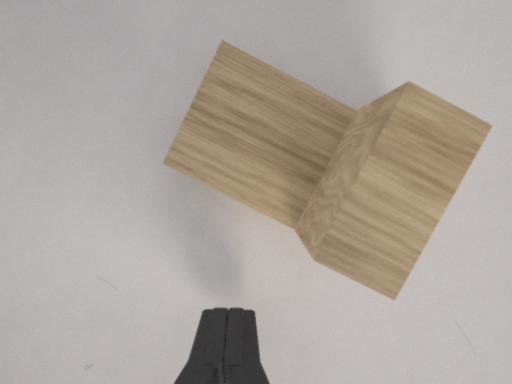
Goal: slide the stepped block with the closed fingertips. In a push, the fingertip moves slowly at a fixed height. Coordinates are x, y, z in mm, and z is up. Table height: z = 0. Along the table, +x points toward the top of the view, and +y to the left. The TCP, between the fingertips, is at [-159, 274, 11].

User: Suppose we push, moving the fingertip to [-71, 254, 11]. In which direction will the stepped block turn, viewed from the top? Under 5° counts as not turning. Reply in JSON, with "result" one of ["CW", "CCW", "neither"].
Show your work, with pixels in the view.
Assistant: The push goes from [229, 319] to [277, 104].
In the view, it goes mostly up.
The center of mass is at [322, 167]. Projected to the push's height, it's at [317, 167].
The push's line passes left of the center of mass.
Pushing up, left of the center of mass, turns it clockwise.
Answer: {"result": "CW"}

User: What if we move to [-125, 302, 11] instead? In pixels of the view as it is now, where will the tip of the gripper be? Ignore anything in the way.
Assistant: [158, 238]
